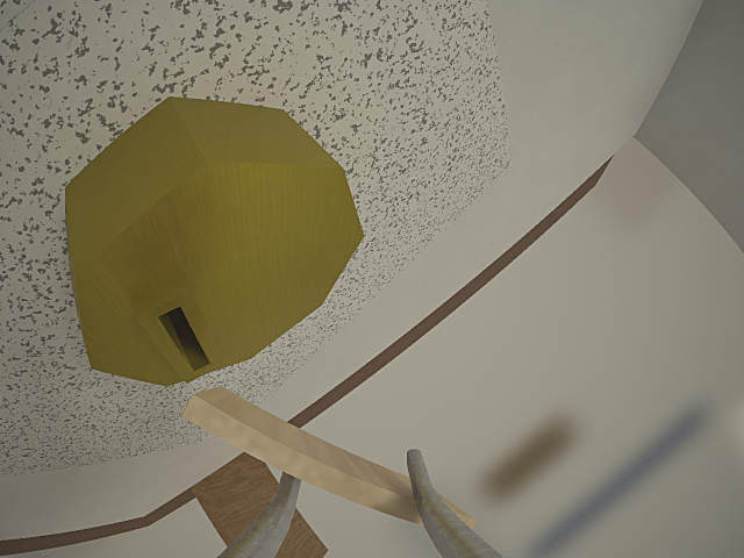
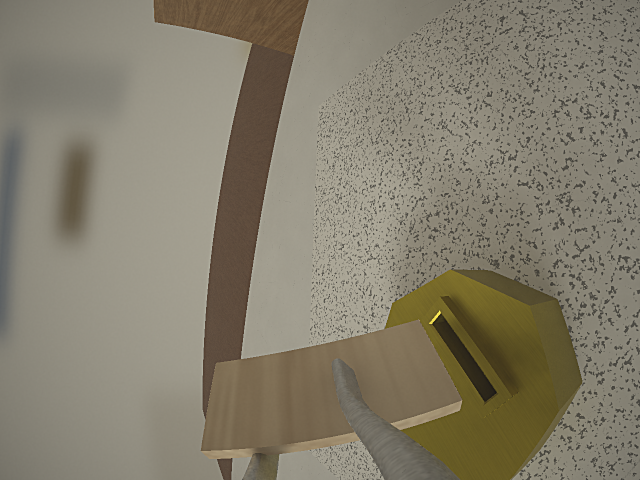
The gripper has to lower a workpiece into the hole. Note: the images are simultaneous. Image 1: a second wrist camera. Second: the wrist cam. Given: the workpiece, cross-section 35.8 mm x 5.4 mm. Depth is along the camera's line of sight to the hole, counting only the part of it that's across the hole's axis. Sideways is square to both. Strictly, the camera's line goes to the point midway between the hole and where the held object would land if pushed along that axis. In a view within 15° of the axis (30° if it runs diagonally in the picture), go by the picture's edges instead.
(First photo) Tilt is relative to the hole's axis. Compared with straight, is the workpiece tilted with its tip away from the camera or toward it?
It's tilted with its tip toward the camera.
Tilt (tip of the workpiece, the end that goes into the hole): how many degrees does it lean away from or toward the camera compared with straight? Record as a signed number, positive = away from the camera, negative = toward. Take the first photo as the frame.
-11°
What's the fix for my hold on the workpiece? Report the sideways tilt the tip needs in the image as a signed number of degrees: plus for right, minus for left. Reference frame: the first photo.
32°
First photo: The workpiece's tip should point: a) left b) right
b
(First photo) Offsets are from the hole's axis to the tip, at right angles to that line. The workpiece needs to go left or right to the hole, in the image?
Right
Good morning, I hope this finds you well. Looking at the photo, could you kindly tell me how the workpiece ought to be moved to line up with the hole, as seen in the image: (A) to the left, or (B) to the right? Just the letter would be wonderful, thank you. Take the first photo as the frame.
B
